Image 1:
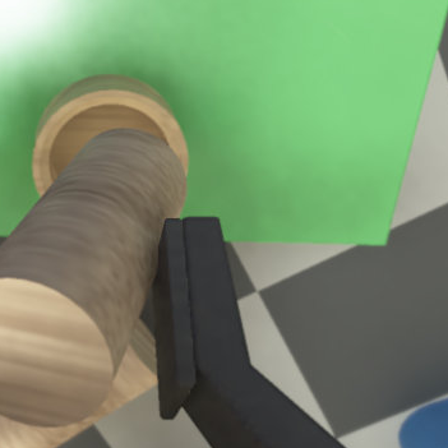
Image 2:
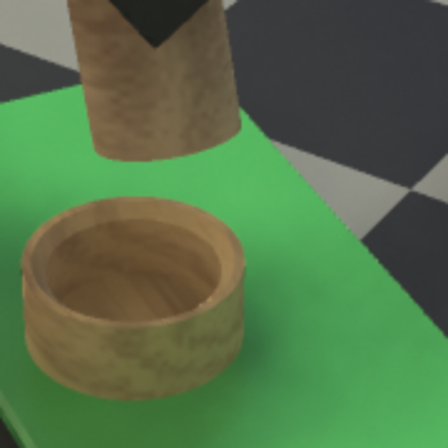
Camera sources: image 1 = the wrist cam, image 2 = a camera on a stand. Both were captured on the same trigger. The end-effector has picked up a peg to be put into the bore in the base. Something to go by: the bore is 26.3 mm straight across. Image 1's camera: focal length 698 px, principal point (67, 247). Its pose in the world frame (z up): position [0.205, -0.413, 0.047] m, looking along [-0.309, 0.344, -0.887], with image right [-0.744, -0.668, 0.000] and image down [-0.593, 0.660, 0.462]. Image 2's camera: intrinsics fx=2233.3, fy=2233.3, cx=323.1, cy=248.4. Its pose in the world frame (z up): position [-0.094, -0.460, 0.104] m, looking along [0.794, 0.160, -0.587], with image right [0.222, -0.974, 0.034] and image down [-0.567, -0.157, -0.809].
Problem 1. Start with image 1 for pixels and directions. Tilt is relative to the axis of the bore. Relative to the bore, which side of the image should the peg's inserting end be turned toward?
Left

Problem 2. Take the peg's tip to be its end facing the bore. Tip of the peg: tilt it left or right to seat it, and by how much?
Left by 17.5°

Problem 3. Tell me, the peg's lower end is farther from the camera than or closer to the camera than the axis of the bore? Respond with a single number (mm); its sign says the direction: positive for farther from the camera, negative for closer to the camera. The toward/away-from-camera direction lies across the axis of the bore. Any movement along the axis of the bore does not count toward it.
-4.4

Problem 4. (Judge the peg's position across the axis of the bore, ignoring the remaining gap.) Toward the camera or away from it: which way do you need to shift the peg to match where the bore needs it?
Away

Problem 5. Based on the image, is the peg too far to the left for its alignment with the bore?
No

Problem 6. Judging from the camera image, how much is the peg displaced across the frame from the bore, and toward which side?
2.9 mm toward the right
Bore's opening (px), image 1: (110, 166)
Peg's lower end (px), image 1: (128, 184)
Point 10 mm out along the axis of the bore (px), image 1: (112, 184)
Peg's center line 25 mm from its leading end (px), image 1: (90, 247)
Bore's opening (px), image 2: (133, 259)
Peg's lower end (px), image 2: (167, 135)
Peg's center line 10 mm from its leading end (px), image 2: (156, 69)
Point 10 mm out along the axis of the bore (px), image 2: (132, 204)
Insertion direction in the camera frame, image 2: [-0.03, 0.81, 0.59]
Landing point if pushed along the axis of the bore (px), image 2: (168, 257)
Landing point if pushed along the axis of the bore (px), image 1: (120, 145)

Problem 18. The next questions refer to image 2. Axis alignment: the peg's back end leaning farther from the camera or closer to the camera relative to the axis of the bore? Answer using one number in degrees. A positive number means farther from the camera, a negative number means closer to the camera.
15.5

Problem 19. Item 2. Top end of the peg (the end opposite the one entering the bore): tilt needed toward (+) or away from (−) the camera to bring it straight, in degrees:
15.5°

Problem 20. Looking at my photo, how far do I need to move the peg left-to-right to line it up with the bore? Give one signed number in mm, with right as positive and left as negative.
-5.2 mm
